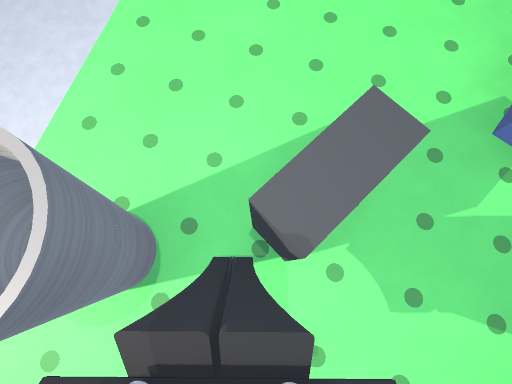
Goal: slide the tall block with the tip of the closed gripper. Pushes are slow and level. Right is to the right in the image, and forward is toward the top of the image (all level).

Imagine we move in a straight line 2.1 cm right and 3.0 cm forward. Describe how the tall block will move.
It slides, and turns clockwise by about 10° (seen from above).

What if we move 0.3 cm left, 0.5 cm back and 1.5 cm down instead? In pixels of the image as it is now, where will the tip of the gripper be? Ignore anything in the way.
[229, 283]

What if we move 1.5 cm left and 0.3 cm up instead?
[195, 272]
